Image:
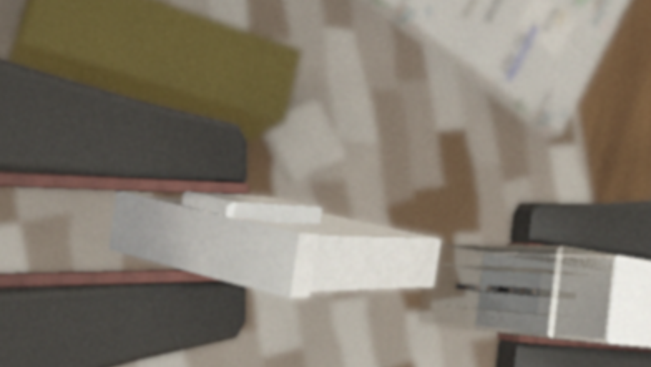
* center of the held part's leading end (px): [360, 244]
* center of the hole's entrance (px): [483, 287]
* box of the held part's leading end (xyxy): [283, 205, 443, 286]
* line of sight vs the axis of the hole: 53°
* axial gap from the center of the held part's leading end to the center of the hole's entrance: 18 mm
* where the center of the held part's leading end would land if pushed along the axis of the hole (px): [510, 266]
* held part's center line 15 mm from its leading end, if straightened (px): [201, 221]
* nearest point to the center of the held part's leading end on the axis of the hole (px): [333, 268]
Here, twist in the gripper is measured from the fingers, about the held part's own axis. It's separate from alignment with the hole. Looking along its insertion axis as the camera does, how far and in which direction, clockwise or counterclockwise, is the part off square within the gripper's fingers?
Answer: It's 10° clockwise off square in the fingers.
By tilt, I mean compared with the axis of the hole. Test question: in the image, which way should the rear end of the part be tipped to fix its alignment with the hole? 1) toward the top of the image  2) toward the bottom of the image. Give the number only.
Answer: 1
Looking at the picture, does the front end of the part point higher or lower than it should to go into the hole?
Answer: higher
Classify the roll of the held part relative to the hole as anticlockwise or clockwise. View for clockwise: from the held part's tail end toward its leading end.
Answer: clockwise
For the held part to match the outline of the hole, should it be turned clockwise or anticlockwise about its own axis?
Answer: anticlockwise
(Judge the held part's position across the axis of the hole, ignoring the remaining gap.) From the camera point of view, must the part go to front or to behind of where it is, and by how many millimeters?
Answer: To behind, 4 mm
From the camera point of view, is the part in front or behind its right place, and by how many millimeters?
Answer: In front, 4 mm
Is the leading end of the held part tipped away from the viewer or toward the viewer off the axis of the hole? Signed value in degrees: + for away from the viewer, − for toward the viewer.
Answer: 18
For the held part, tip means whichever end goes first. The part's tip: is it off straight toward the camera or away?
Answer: Away, by 18°.
